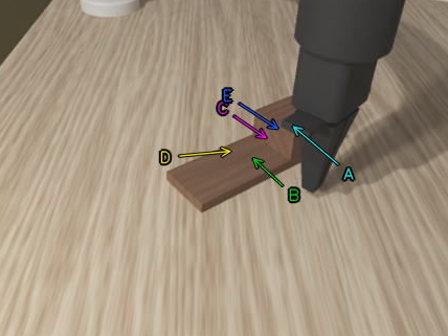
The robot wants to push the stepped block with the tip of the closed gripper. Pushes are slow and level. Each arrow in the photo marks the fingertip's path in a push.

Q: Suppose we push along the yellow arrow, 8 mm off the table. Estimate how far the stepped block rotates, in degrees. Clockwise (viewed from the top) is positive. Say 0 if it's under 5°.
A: -10
